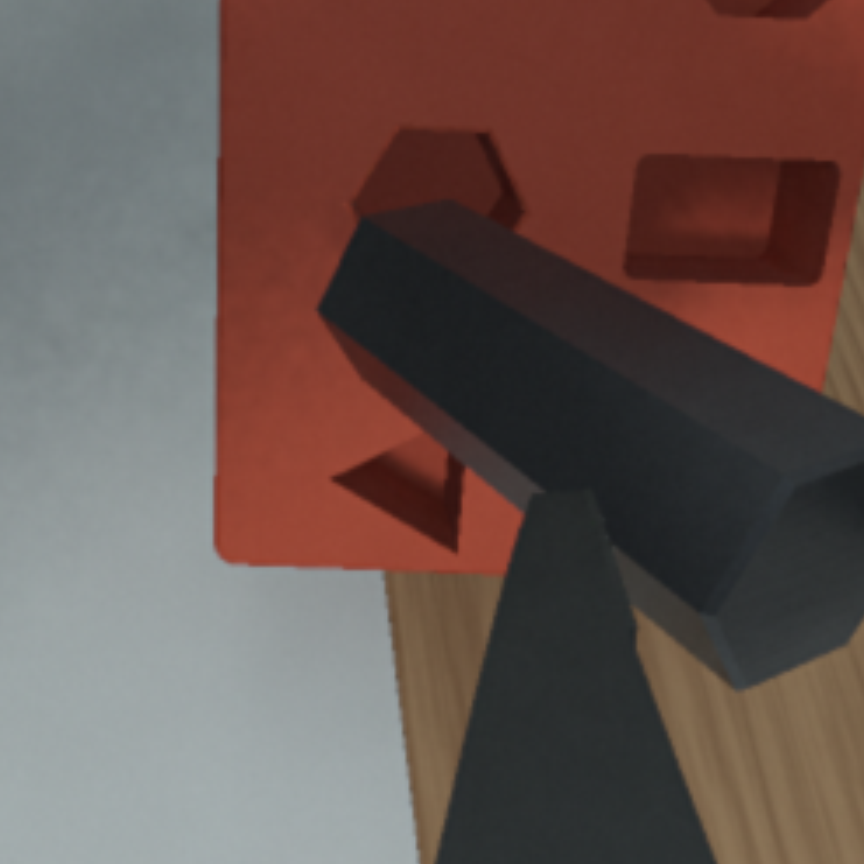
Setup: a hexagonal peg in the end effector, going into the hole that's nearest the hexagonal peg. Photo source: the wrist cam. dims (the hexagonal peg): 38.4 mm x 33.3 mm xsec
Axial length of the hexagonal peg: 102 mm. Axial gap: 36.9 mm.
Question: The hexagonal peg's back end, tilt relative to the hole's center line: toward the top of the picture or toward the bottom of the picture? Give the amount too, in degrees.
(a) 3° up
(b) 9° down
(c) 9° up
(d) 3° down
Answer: b

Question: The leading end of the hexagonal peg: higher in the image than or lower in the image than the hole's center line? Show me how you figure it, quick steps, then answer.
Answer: Tip at (401,288), hole at (438,209)
Gap along the axis ≈ 36.9 mm
Pushed straight in, it lands at (390,252)
Its miss has a component of 43.6 px toward the bottom of the picture
Scale that way ≈ 4.52 px/mm
Offset = 43.6 / 4.52 = 9.6 mm
Answer: Lower

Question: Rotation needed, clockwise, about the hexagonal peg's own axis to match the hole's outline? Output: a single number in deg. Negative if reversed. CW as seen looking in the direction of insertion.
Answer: +6

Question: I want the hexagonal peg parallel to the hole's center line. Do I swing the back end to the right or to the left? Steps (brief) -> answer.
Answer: Tip at (401,288)
50 mm back along its center line: (563,397)
If it were straight, that would be at (422,358)
The difference has a component of 149.3 px to the right
At about 6.44 px/mm, that's 149.3 / 6.44 = 23.2 mm
Its back end leans asin(23.2 / 50) = 28° that way, so its tip points to the left
Answer: Left

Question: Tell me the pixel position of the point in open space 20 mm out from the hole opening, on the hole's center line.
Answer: (447,223)

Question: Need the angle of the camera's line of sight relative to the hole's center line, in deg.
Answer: 10

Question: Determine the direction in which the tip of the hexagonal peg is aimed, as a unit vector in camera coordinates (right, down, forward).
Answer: [-0.46, -0.44, 0.77]

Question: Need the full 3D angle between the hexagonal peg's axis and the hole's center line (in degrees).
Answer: 29

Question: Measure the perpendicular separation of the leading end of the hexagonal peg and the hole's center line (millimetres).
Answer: 14.1
